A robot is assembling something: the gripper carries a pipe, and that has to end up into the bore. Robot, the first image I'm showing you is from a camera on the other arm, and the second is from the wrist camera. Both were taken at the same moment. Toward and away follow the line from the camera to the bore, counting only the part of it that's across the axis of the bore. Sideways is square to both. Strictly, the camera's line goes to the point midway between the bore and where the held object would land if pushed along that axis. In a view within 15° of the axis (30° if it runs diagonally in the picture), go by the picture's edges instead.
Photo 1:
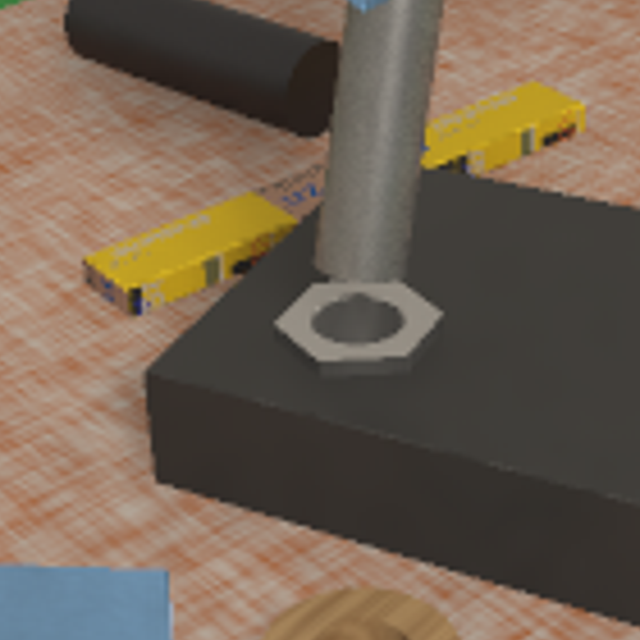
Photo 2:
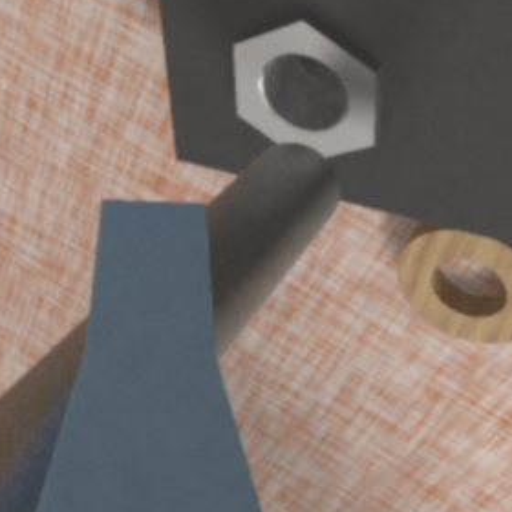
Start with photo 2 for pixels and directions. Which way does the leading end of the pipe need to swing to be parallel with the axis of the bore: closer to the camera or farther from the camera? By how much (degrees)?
16° closer
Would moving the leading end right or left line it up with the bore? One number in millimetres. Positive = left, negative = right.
6.5
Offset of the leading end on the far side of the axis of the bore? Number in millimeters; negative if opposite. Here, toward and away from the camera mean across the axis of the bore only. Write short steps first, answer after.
Photo 2: leading end at (295, 186), bore at (303, 95)
Photo 1: leading end at (359, 268), bore at (358, 318)
Let g be the gap along the axis, d the offset away from photo 2's camera, and s the offset to the right in photo 2
s ≈ 6.5 mm
In photo 2 it looks 11.8 mm out along the axis: 0.65 g + 0.76 d - 0.02 s = 11.8
In photo 1 it looks 7.5 mm out along the axis: 0.85 g - 0.31 d - 0.43 s = 7.5
Solving: g = 13.6 mm, d = 4.1 mm
Final answer: 4.1
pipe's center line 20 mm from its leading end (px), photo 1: (377, 139)
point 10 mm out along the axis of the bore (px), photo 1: (356, 263)
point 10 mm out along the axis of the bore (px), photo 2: (278, 131)
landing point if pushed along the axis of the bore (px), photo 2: (327, 134)
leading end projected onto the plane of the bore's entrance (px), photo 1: (362, 345)
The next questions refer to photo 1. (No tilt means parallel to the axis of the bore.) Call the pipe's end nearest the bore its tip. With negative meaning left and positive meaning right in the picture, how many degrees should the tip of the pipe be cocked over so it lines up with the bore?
10°
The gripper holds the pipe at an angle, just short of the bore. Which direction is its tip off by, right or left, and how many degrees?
Left, 10 degrees
